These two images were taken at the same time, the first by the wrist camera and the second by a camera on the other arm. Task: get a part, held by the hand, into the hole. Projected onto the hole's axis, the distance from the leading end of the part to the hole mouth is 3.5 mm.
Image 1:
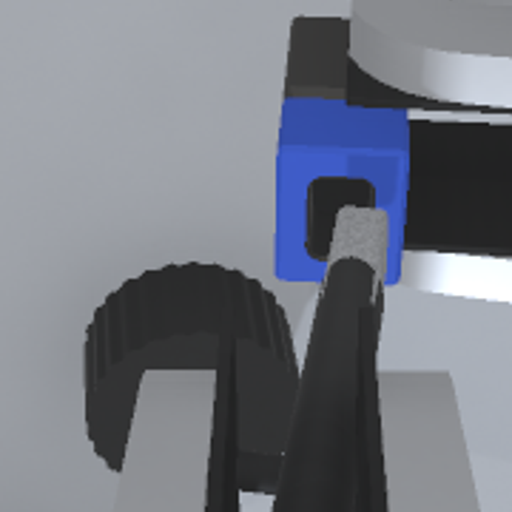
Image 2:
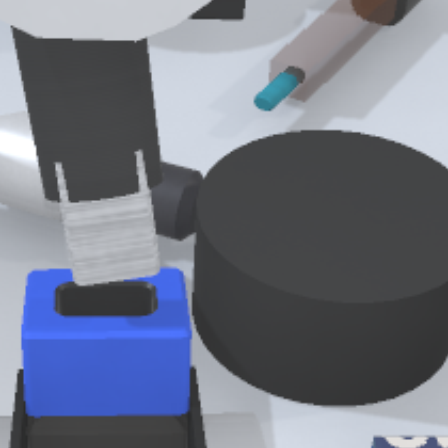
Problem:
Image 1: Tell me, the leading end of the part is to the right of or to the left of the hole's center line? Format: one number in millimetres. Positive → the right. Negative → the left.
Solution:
2
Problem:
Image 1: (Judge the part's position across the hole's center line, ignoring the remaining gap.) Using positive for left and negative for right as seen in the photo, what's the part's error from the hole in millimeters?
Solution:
-2 mm
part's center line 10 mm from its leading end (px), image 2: (97, 143)
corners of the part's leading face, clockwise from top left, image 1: (338, 203), (389, 208), (386, 272), (338, 267)
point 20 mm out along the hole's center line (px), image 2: (102, 50)
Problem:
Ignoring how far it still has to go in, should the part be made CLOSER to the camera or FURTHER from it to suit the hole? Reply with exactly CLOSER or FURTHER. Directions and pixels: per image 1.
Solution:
FURTHER
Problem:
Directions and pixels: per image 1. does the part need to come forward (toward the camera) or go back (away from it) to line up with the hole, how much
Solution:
back, 1 mm
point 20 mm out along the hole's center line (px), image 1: (333, 390)
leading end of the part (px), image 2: (117, 270)
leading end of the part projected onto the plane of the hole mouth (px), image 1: (363, 212)
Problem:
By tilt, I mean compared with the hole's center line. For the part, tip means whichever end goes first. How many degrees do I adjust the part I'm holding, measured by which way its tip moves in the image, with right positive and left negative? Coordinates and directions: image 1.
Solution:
-6°
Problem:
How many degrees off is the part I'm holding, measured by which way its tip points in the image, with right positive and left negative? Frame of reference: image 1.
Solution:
6°
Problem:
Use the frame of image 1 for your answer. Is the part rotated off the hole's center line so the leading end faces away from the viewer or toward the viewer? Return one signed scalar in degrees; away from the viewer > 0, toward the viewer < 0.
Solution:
-8
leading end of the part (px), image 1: (363, 238)
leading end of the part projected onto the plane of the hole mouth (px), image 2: (117, 310)
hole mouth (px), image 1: (340, 220)
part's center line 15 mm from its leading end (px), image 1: (335, 387)
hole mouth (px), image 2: (105, 298)
